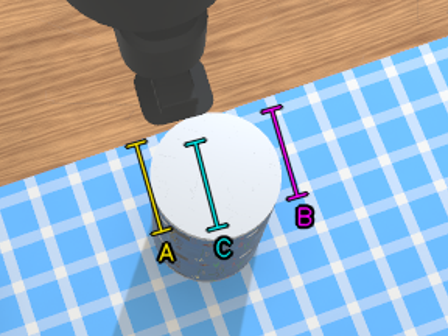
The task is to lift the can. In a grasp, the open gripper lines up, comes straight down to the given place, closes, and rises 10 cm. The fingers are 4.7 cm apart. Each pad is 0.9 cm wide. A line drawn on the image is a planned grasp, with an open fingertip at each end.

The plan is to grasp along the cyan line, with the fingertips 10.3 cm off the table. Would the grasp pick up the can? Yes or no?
No
